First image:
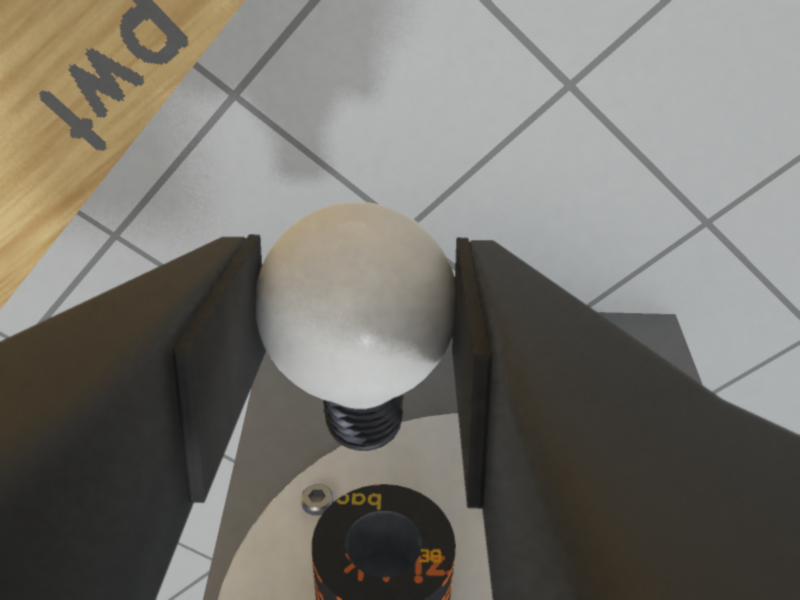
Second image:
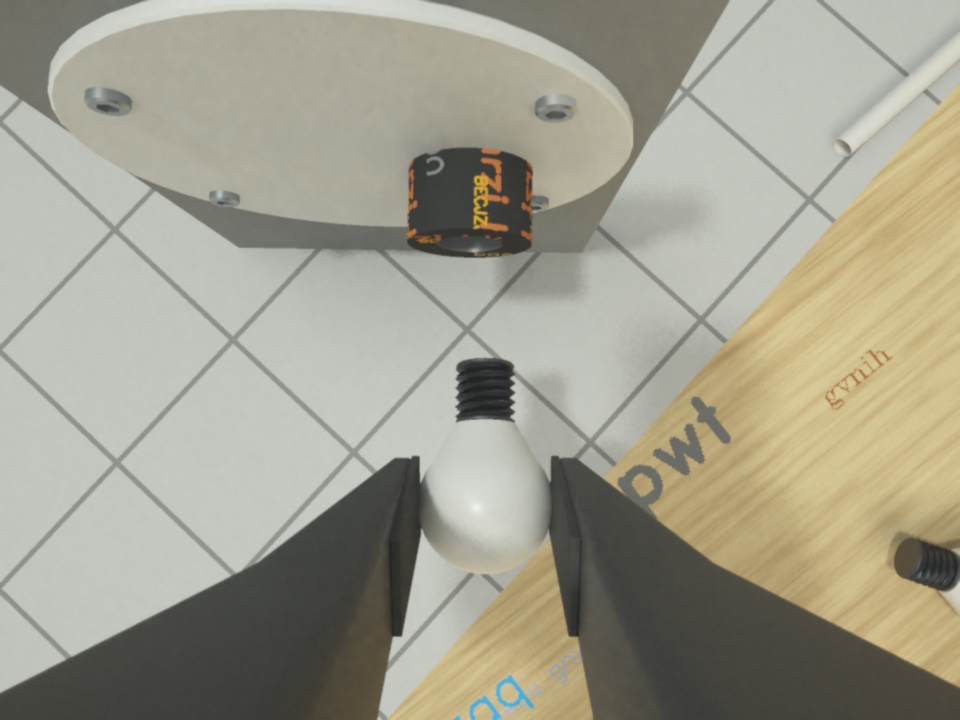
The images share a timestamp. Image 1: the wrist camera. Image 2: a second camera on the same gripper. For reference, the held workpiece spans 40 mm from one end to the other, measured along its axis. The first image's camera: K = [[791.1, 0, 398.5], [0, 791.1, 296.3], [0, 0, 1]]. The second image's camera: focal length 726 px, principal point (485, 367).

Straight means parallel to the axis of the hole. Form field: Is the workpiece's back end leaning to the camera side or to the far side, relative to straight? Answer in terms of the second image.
The back end leans 9.5° to the camera side.
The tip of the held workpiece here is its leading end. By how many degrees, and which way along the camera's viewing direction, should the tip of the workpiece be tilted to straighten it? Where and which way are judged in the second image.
9.5° toward the camera
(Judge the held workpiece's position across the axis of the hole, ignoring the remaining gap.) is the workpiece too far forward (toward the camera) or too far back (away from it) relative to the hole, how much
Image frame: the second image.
too far back, 6.7 mm
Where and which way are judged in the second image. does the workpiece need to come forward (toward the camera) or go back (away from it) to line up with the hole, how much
forward, 6.7 mm
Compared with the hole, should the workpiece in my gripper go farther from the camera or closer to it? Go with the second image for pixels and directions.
It should go closer to the camera.
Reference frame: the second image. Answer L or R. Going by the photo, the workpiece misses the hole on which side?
R
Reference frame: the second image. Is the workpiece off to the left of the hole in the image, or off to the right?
It's off to the right.
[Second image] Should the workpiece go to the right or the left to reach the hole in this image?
The left
